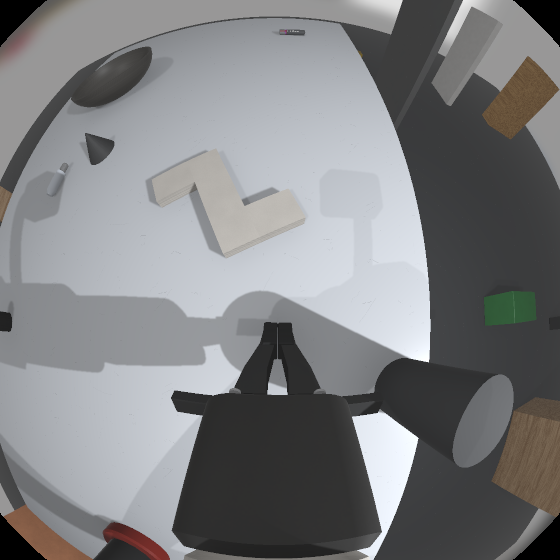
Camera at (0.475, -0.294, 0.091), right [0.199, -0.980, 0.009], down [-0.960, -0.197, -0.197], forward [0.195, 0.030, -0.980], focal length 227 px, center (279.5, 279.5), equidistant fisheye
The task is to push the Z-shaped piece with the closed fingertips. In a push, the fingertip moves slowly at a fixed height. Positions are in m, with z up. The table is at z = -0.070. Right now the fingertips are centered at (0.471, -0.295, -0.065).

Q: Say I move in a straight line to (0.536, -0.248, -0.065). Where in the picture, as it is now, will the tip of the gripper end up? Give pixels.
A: (234, 231)

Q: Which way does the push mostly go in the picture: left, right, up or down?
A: up

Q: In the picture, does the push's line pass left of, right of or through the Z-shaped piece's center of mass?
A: Through it

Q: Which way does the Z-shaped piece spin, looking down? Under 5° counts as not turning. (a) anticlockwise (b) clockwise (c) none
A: c

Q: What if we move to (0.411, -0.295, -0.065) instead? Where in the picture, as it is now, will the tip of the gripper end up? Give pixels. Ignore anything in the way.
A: (260, 411)
